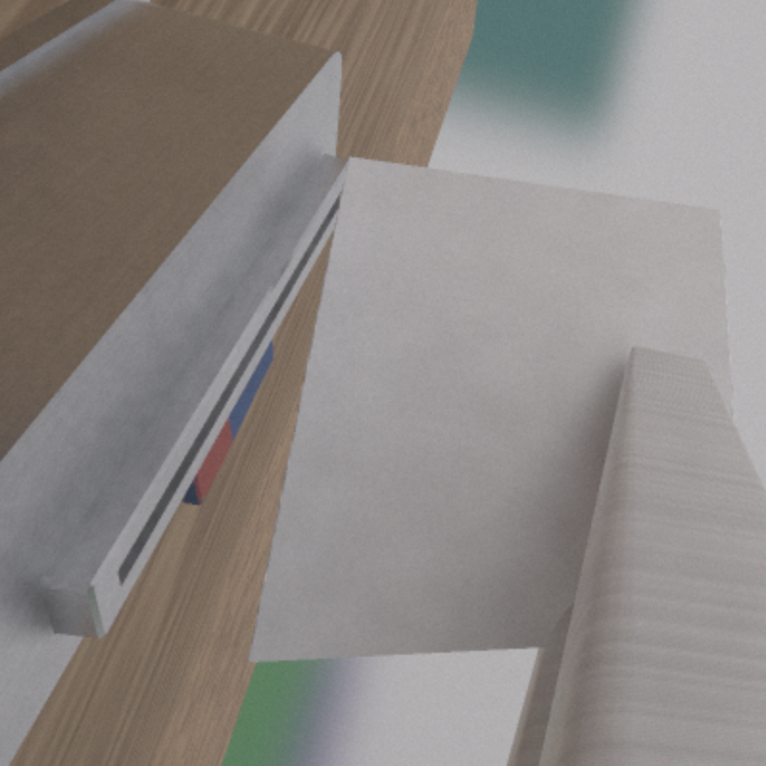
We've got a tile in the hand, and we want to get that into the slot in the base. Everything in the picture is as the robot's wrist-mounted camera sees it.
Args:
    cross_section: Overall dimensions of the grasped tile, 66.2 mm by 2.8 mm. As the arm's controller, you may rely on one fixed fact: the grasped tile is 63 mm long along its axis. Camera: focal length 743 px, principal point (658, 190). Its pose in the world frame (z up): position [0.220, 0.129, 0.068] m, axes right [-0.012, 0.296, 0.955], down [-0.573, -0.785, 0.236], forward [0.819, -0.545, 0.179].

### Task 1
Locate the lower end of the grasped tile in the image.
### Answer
(306, 373)
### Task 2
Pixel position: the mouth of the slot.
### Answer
(261, 334)
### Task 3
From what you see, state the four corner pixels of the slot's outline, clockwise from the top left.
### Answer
(343, 186), (342, 201), (120, 587), (117, 571)
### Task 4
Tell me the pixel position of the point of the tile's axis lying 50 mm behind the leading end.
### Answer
(654, 393)
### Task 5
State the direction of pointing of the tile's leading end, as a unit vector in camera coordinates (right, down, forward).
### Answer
[-0.94, -0.14, -0.31]
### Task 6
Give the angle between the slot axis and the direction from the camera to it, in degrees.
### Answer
75.6°
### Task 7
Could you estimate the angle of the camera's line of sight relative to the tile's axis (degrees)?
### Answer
84.7°
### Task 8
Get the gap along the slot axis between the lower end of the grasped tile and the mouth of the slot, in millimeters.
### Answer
7.3 mm
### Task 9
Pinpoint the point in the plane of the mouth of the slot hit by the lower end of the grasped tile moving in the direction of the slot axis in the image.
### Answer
(249, 362)
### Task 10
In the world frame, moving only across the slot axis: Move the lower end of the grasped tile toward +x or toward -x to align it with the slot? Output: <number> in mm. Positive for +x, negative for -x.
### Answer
3.7
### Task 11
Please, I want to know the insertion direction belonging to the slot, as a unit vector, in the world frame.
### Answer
[0.00, 0.00, -1.00]
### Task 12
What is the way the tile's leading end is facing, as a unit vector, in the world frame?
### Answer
[-0.16, 0.00, -0.99]
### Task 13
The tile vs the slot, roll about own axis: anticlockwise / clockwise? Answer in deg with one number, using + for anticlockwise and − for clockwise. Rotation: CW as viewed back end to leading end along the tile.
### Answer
26.1
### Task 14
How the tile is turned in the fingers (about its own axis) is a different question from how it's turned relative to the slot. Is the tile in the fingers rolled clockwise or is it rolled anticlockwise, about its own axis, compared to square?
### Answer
anticlockwise
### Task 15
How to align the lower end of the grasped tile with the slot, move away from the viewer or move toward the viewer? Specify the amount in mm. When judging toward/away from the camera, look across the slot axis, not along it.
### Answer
away, 1.1 mm
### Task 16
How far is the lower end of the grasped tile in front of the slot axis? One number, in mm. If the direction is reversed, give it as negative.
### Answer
1.1
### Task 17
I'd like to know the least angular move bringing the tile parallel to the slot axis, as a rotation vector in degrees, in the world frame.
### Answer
[0, -9, 0]
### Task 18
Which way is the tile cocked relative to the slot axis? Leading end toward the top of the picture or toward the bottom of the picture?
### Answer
down
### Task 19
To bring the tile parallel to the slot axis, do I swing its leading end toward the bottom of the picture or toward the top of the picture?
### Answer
up
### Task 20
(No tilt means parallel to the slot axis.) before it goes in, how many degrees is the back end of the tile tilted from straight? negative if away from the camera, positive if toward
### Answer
-5.7°
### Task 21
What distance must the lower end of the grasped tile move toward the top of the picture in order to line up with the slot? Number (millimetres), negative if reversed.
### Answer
3.8
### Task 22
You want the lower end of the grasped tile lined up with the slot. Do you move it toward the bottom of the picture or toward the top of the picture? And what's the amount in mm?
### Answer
up, 3.8 mm
